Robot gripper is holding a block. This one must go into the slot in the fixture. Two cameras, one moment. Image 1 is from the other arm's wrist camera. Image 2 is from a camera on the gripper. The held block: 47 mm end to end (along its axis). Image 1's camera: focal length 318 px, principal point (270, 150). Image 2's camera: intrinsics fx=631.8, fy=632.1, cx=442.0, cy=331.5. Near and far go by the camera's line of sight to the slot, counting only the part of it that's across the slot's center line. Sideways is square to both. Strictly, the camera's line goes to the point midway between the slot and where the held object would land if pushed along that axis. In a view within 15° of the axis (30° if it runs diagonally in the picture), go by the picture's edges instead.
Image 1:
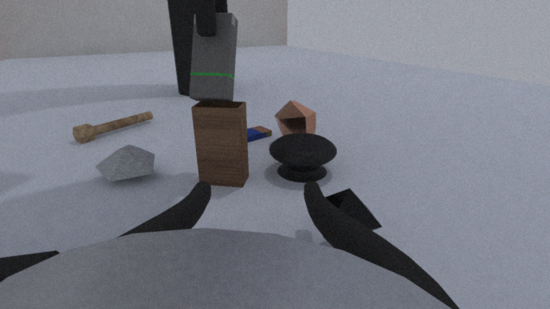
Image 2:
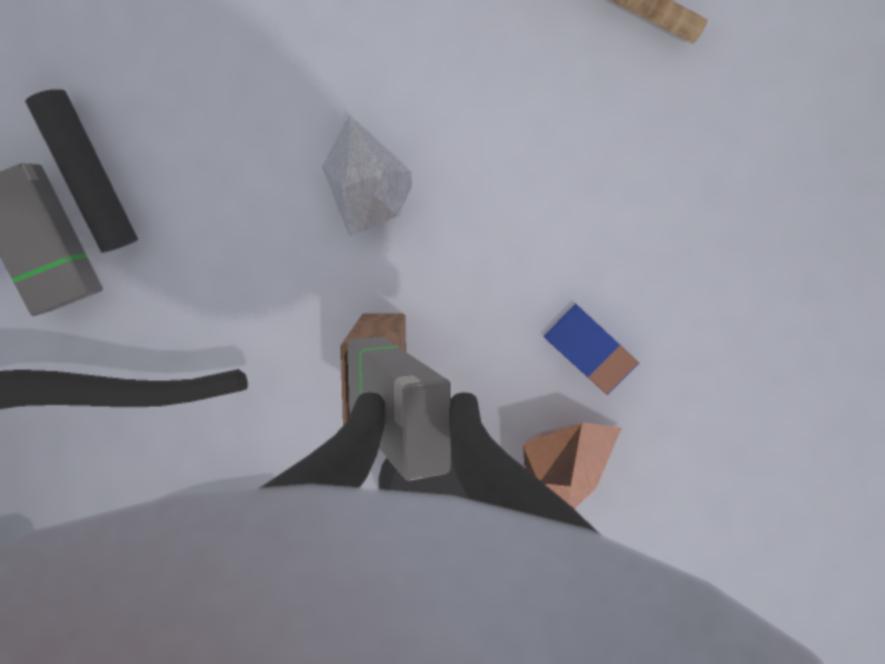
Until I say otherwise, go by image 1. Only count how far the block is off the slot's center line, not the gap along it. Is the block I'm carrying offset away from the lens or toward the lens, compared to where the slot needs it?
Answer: It's offset away from the lens.
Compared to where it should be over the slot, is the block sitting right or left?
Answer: left
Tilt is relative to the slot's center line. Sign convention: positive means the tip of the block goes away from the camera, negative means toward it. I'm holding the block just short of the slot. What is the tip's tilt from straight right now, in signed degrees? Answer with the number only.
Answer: -22
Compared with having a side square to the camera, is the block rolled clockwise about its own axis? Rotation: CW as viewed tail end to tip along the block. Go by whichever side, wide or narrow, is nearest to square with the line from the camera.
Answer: Yes
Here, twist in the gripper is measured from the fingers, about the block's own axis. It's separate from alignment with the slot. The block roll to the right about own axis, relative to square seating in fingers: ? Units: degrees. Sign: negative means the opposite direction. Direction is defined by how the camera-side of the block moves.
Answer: 0
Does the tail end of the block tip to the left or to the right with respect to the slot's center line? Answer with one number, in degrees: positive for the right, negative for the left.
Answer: +8
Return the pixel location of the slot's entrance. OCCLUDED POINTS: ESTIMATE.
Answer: (219, 104)
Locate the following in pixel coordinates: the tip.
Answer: (211, 100)
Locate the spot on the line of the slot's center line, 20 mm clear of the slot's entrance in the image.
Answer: (216, 68)
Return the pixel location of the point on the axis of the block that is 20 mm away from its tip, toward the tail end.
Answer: (213, 65)
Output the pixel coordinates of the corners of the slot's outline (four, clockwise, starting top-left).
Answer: (193, 106), (202, 100), (243, 102), (237, 108)
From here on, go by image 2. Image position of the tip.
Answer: (367, 376)
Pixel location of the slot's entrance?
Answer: (369, 388)
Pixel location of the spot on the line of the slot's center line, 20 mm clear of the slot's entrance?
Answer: (360, 411)
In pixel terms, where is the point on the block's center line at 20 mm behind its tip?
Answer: (389, 395)
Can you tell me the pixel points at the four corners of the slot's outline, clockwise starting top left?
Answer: (344, 347), (392, 347), (393, 429), (346, 429)
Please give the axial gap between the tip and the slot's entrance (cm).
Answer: 0.2
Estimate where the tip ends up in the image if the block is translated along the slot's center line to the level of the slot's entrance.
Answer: (368, 374)
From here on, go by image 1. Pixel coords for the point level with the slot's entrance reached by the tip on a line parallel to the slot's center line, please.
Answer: (211, 104)
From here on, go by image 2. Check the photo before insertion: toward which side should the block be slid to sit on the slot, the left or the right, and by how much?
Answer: The right, 2 mm
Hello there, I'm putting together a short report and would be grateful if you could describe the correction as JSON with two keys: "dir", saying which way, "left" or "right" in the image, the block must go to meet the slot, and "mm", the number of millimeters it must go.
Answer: {"dir": "right", "mm": 2}
